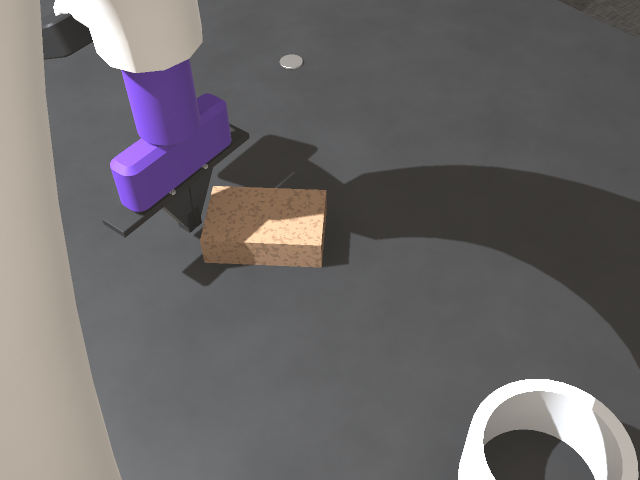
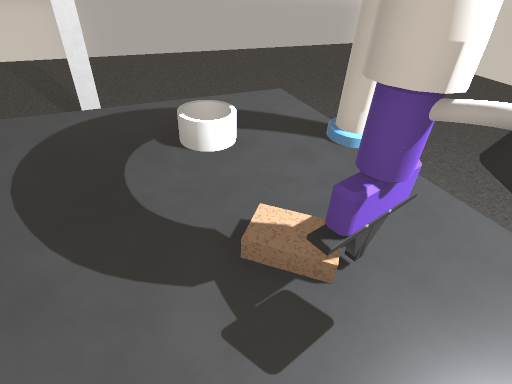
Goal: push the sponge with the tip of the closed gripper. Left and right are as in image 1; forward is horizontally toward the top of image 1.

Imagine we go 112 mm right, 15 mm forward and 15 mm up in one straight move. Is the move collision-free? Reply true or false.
false
